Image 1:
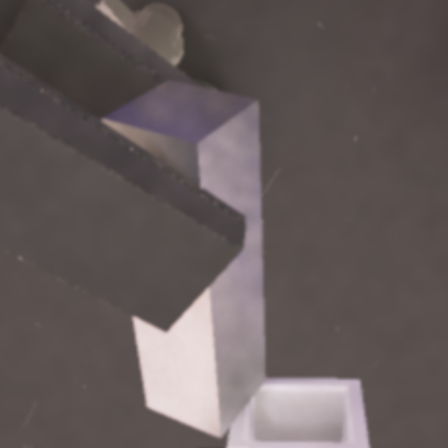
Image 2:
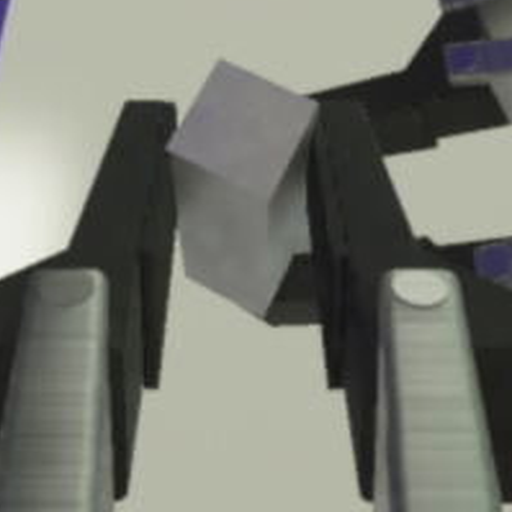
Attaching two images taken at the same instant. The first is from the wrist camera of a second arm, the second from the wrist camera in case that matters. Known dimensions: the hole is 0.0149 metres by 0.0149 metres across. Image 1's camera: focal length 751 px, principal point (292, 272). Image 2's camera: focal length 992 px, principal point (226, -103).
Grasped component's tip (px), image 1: (207, 393)
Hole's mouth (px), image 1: (298, 411)
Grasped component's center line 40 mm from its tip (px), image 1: (186, 162)
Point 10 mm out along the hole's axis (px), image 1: (299, 354)
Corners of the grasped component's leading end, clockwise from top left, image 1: (196, 354), (265, 381), (220, 438), (147, 406)
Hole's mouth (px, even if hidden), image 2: (248, 176)
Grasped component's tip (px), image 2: (243, 257)
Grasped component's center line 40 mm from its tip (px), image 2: (243, 150)
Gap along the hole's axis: 3 mm
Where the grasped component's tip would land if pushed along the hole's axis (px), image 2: (248, 263)
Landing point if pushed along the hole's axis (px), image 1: (208, 410)
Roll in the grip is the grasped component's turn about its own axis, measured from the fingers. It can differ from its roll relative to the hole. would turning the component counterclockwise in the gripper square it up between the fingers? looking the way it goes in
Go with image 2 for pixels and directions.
yes
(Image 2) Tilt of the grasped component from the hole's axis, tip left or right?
Left
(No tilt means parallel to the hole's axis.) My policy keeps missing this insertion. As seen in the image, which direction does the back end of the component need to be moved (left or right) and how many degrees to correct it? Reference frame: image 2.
Left, 15 degrees
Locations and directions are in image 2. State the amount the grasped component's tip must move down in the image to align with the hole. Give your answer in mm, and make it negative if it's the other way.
-14
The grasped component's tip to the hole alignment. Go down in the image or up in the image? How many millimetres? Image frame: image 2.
Up, 14 mm
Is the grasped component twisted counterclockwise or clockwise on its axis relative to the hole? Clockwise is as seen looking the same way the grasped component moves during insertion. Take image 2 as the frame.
Clockwise
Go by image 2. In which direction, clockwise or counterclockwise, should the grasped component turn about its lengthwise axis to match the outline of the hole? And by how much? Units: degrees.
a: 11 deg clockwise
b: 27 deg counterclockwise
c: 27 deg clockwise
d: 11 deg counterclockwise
b
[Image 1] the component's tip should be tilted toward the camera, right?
yes
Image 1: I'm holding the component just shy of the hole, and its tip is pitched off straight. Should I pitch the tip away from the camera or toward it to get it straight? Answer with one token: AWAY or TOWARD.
TOWARD
